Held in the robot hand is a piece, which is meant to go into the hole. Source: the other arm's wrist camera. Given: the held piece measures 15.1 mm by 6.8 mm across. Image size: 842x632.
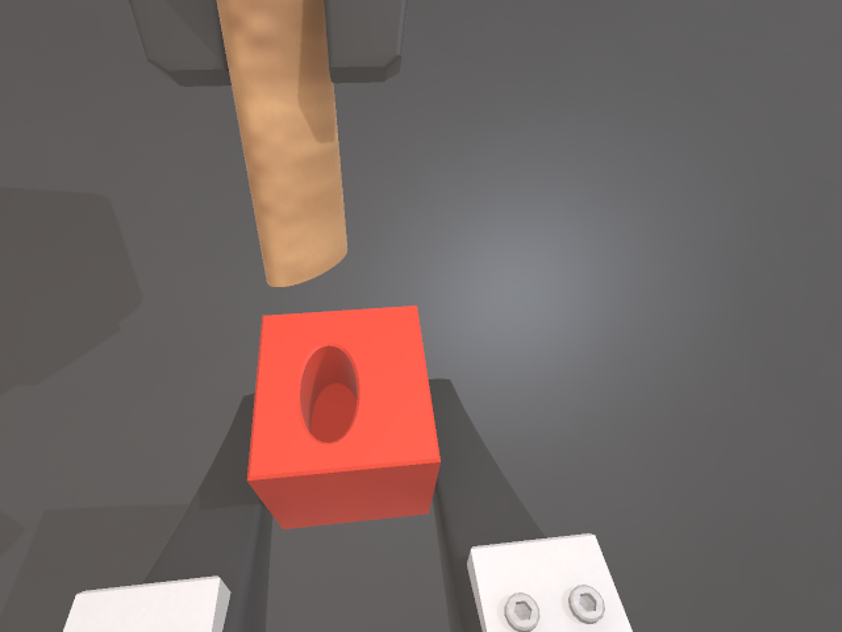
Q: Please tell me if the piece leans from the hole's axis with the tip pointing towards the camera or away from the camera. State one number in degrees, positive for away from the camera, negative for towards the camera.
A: -24
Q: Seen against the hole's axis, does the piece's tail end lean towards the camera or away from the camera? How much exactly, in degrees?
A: 24° away
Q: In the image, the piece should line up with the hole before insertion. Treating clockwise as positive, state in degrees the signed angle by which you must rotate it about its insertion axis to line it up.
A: -28°
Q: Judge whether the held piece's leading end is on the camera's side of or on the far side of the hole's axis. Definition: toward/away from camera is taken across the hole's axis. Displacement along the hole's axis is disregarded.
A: far side
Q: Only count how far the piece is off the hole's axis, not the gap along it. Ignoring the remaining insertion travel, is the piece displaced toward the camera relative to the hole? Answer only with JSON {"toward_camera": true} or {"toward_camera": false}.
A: {"toward_camera": false}
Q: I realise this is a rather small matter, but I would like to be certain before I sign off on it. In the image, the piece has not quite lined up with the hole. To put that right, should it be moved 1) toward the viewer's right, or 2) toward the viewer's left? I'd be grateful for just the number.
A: 2
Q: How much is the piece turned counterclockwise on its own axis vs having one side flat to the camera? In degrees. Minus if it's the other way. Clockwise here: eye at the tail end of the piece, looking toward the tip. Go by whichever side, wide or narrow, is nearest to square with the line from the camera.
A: -35
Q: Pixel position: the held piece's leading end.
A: x=310, y=263
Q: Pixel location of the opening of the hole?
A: x=328, y=389
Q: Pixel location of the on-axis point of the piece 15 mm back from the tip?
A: x=293, y=135
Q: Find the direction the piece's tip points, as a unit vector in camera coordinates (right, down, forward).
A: [0.01, 0.87, 0.49]
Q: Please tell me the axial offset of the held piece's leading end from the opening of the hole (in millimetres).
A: 22.8
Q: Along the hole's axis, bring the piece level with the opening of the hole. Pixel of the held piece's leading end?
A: x=329, y=360
